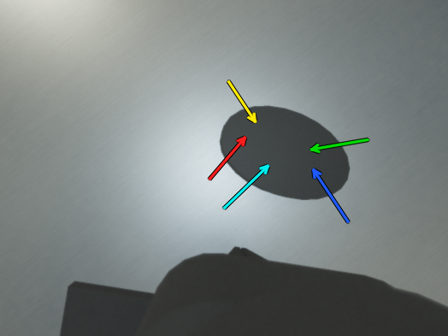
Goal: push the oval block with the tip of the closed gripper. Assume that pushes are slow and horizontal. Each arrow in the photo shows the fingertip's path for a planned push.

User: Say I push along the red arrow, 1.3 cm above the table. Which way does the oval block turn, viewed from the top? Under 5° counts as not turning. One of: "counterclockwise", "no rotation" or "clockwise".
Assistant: clockwise
